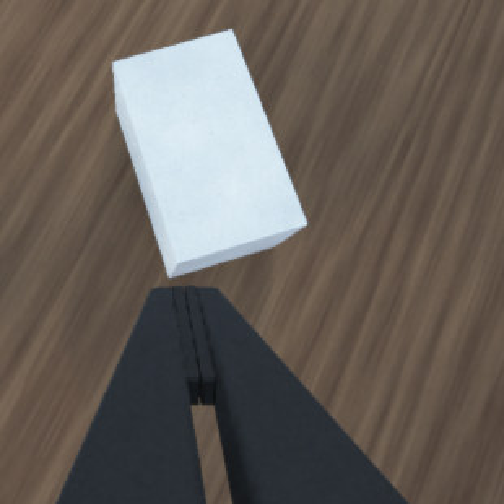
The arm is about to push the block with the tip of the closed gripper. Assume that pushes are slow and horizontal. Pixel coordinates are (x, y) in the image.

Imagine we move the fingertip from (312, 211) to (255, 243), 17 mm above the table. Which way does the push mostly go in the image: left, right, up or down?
left

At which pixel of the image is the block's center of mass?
(199, 160)

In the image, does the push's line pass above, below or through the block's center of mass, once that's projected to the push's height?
Below it

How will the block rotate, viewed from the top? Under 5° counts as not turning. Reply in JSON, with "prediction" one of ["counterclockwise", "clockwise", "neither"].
{"prediction": "clockwise"}
